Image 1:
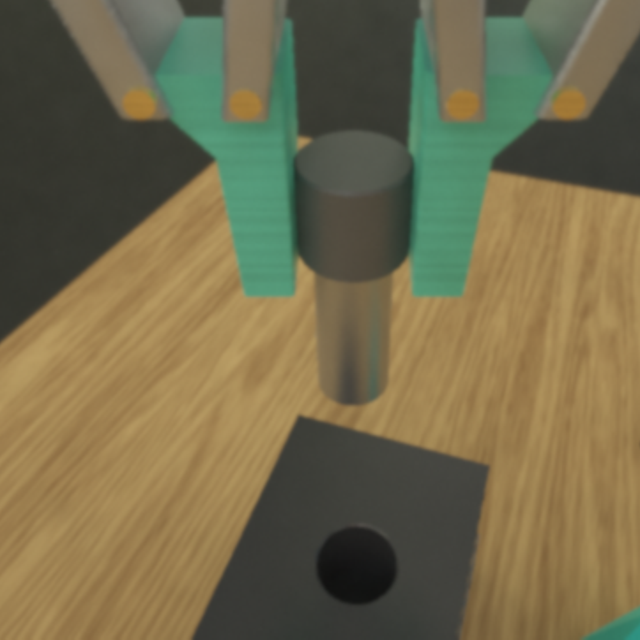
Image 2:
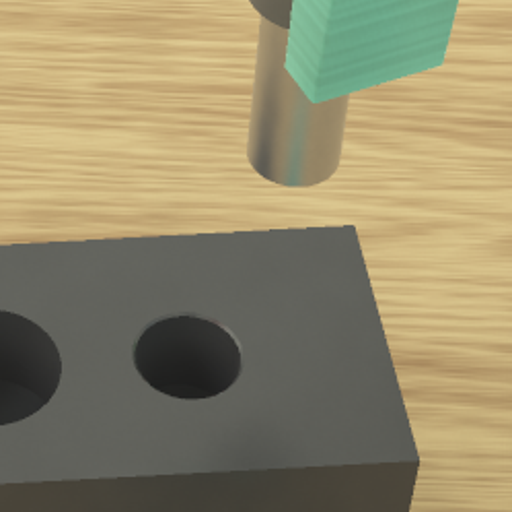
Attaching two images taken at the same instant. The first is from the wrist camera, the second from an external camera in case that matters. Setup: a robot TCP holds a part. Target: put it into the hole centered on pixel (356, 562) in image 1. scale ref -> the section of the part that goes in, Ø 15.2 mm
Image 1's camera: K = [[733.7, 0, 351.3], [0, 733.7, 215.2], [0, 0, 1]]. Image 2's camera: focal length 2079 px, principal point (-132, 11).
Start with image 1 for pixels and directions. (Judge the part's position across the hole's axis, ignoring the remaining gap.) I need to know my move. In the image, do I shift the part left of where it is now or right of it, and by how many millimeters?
Right of it, 1.0 mm

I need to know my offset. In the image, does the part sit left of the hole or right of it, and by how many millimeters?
Left of it, 1.0 mm

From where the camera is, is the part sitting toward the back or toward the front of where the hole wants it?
back

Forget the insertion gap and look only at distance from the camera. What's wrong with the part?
Too far from the camera.

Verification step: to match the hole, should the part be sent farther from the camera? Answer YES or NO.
NO
